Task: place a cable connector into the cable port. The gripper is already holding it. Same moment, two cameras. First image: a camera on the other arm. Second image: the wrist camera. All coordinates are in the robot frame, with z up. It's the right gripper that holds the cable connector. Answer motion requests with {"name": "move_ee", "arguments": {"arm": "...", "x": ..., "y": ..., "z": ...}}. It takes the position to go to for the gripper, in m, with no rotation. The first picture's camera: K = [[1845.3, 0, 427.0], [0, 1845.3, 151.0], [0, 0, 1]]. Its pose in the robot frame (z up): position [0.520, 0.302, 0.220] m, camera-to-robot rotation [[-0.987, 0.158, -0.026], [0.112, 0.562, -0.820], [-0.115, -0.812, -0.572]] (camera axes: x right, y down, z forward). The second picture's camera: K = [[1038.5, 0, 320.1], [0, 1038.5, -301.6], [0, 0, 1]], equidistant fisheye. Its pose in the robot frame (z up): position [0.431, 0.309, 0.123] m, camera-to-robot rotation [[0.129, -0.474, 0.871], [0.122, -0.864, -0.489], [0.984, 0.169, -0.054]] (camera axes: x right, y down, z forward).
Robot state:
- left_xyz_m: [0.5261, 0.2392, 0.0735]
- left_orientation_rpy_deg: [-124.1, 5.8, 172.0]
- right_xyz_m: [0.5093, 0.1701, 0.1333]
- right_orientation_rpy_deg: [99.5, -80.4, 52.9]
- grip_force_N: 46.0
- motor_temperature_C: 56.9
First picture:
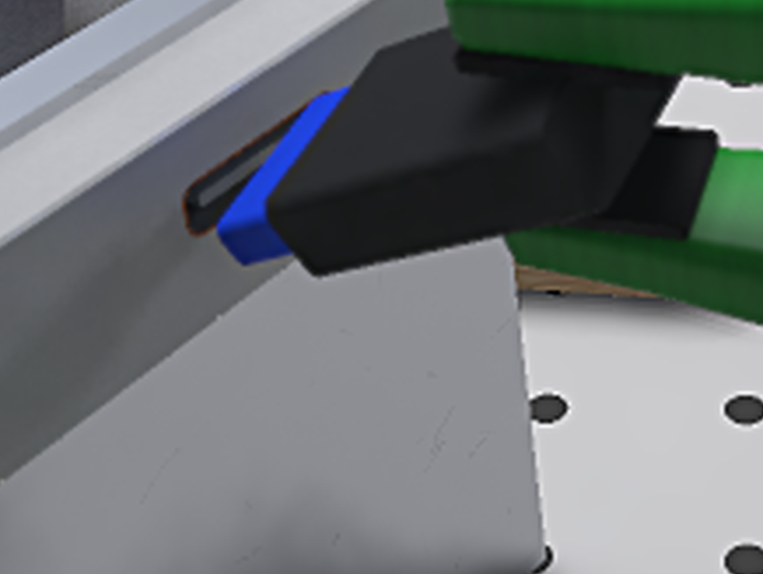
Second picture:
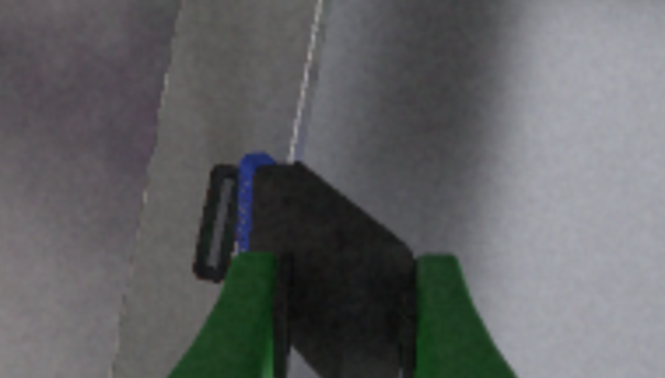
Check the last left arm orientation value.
[-124.1, 5.8, 172.0]
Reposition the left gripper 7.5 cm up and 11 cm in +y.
{"name": "move_ee", "arguments": {"arm": "left", "x": 0.5261, "y": 0.3492, "z": 0.1485}}
